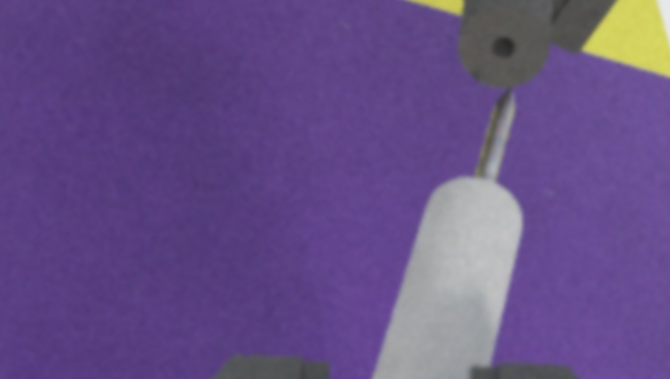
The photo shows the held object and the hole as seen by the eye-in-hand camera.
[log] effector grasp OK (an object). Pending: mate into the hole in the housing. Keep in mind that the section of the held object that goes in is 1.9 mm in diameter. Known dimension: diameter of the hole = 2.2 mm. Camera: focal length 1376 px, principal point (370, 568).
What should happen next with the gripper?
Tilt the object's rear end 6° right and 2° farther from the camera, pivoting on its tip. Move the object 0.8 mm left. Then slide it straight in.
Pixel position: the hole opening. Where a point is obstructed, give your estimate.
(503, 47)
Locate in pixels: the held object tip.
(509, 89)
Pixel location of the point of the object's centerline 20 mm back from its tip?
(474, 218)
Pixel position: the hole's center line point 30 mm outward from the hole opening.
(486, 255)
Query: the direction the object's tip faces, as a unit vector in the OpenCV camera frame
[0.21, -0.75, 0.63]
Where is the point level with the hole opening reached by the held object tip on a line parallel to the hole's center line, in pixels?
(512, 51)
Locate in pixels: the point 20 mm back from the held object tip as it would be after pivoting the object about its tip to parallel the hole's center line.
(498, 228)
